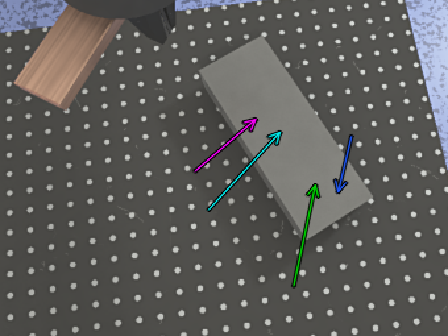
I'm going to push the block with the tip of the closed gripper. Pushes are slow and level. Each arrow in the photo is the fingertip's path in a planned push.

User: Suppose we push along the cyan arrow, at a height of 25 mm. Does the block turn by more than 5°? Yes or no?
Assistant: No
